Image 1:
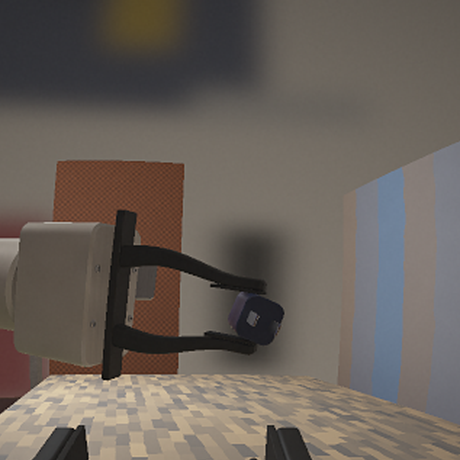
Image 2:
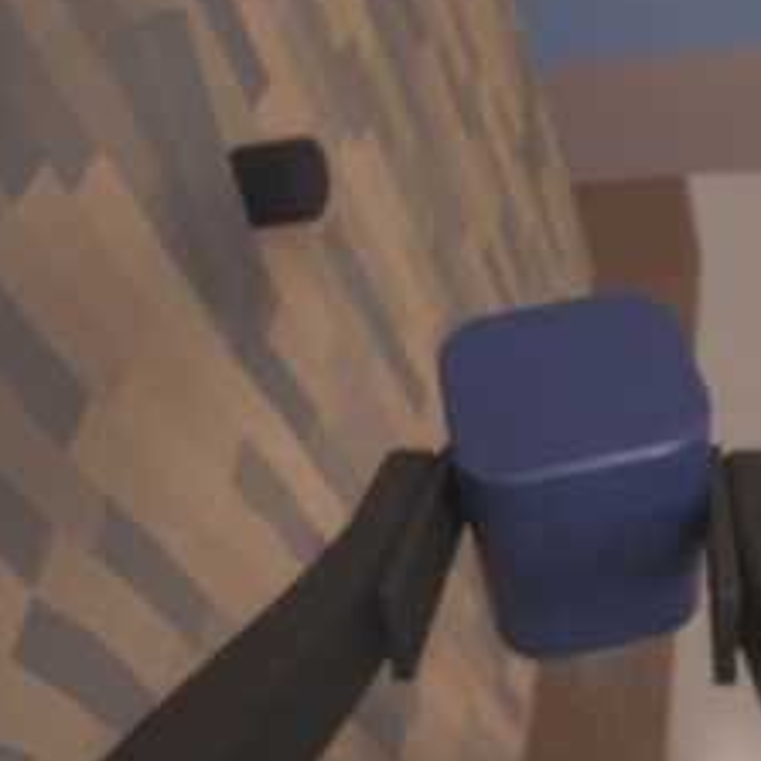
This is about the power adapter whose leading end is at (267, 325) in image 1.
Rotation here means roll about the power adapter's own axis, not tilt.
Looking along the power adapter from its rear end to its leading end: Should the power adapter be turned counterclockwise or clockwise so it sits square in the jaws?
clockwise
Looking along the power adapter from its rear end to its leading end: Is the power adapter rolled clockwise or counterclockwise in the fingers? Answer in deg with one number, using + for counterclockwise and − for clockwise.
15
